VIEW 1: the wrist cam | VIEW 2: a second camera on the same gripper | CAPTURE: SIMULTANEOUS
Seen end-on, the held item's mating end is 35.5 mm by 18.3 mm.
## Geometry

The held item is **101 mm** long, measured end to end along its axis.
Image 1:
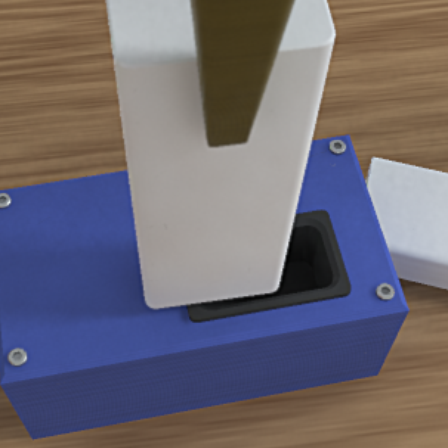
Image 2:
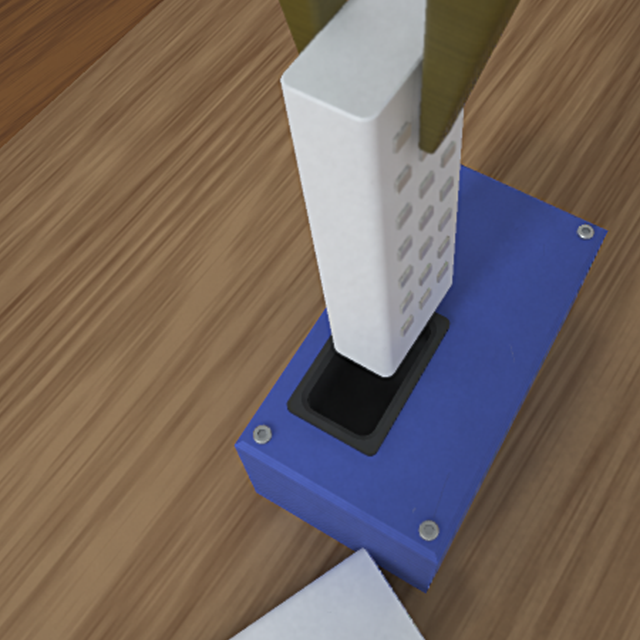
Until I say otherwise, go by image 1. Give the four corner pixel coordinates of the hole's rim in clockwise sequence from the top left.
[187, 242], [318, 220], [337, 283], [200, 307]
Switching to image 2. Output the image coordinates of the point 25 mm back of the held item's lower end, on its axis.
[391, 266]
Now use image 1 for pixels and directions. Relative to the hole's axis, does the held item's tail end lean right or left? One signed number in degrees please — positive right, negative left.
1
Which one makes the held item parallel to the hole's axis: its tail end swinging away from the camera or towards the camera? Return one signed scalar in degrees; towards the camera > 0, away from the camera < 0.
-3
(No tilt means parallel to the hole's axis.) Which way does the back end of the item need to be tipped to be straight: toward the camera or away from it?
The back end needs to be tipped away from the camera.
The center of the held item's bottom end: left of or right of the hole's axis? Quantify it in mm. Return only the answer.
14.0 mm left
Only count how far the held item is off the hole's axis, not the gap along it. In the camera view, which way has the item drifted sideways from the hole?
To the left
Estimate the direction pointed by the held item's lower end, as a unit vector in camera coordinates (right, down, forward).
[-0.01, 0.43, 0.90]
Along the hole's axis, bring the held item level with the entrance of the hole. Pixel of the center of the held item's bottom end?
[208, 275]
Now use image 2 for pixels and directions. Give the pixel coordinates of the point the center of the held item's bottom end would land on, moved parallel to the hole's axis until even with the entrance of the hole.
[394, 317]
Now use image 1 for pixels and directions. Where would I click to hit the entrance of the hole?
[261, 262]
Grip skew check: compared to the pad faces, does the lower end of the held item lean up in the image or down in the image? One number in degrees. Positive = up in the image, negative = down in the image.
3
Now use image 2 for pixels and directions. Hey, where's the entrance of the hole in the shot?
[370, 362]
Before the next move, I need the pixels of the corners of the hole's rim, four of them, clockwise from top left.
[372, 292], [435, 324], [368, 439], [301, 402]
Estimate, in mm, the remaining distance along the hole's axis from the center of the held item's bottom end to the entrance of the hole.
3.0 mm
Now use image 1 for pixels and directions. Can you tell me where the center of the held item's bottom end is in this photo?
[208, 269]
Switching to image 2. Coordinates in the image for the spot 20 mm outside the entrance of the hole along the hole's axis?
[370, 331]
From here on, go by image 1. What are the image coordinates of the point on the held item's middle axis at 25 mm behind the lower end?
[210, 226]
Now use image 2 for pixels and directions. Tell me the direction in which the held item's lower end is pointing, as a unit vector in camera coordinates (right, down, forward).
[0.05, 0.51, 0.86]
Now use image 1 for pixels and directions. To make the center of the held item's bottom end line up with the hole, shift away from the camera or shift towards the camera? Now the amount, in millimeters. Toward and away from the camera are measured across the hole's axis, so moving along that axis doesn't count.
4.8 mm away
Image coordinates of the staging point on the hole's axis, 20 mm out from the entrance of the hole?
[265, 225]
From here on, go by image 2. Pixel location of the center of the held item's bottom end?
[394, 313]
